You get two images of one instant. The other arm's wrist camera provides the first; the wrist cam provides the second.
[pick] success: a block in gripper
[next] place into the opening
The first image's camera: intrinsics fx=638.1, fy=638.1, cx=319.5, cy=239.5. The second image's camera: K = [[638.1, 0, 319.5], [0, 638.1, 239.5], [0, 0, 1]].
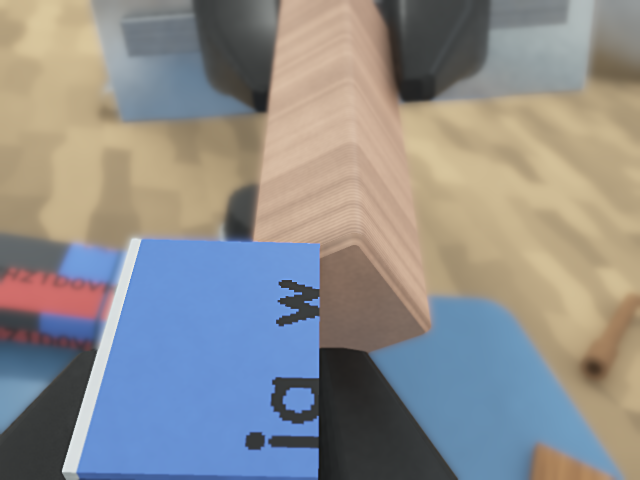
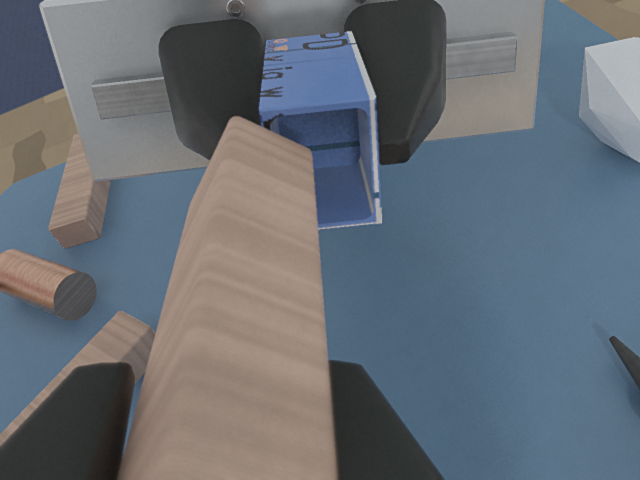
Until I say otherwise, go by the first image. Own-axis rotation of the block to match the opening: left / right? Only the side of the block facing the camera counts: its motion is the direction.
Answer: Right
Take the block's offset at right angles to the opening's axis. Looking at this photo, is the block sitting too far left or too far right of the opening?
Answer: It's sitting too far right.
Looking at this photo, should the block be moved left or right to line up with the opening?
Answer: It should be moved left.
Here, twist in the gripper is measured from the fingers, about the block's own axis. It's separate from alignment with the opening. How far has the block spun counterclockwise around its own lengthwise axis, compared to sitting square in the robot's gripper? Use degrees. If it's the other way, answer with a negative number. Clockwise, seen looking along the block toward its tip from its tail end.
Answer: -26
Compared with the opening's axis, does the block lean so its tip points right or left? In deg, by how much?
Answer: 0°
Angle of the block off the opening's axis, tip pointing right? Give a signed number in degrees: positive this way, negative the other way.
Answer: 0
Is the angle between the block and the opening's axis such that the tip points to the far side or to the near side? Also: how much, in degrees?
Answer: Near side, 1°
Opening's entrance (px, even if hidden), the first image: (233, 310)
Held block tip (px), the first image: (343, 310)
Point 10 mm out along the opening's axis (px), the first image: (240, 254)
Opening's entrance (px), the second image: (324, 170)
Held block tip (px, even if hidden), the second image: (250, 178)
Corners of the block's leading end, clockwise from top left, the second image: (235, 118), (307, 151), (262, 232), (194, 204)
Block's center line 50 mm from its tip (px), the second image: (230, 358)
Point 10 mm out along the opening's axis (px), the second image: (326, 193)
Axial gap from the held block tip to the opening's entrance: 0.4 mm
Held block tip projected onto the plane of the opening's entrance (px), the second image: (250, 177)
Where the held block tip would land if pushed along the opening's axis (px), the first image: (343, 313)
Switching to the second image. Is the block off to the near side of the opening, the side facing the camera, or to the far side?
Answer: far
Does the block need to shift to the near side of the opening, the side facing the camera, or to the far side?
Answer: near
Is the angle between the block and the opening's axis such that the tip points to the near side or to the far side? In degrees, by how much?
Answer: Near side, 1°
